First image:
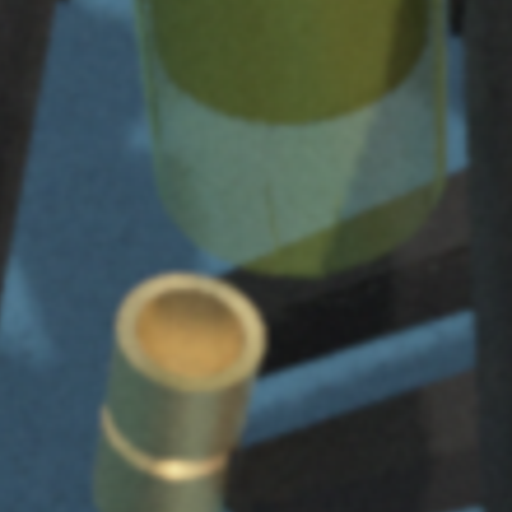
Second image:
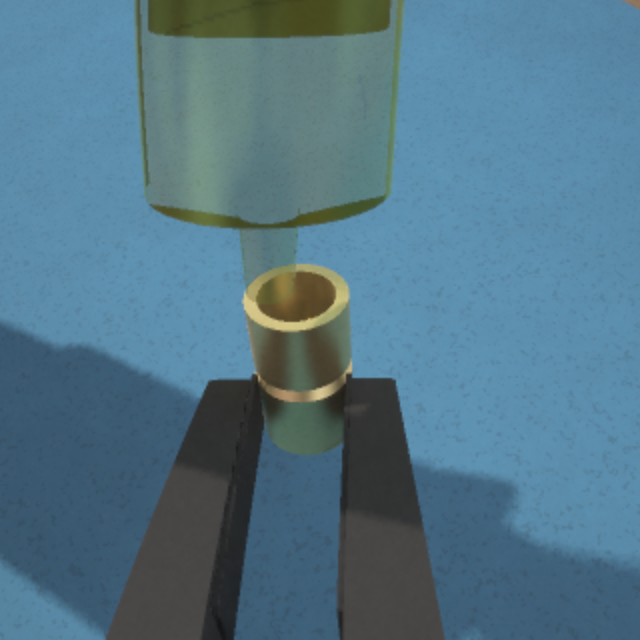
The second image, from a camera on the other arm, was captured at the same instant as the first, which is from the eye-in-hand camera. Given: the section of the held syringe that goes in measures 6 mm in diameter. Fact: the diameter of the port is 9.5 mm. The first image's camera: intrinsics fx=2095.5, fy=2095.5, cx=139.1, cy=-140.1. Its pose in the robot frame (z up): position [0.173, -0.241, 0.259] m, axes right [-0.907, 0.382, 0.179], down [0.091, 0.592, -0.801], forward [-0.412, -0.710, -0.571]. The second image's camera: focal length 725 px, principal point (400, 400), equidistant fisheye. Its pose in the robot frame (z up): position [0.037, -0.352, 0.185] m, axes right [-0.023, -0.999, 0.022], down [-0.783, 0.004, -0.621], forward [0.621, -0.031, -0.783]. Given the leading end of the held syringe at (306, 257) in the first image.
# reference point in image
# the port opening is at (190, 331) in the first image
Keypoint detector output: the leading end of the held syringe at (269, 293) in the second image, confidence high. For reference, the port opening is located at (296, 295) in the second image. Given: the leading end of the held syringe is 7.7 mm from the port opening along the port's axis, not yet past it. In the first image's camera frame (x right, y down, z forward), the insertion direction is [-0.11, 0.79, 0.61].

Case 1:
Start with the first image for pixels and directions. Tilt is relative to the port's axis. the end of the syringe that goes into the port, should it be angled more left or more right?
left
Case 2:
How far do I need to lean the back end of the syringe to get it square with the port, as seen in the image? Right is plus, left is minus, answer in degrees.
11°
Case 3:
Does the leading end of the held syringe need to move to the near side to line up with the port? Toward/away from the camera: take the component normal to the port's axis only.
Yes
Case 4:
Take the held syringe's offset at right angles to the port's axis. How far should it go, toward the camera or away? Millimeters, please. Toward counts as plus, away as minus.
+4.0 mm
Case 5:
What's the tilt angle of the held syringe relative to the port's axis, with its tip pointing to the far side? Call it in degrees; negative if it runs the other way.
4
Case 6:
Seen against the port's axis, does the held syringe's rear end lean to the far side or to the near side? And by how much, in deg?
4 degrees to the near side
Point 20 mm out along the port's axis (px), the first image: (222, 166)
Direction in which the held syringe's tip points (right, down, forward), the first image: [0.10, 0.77, 0.63]
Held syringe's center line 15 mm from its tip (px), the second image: (267, 150)
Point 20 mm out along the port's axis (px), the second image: (281, 143)
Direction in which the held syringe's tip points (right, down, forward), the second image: [-0.07, 0.81, 0.58]
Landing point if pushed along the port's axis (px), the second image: (277, 348)
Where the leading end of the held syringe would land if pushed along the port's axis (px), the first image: (292, 318)
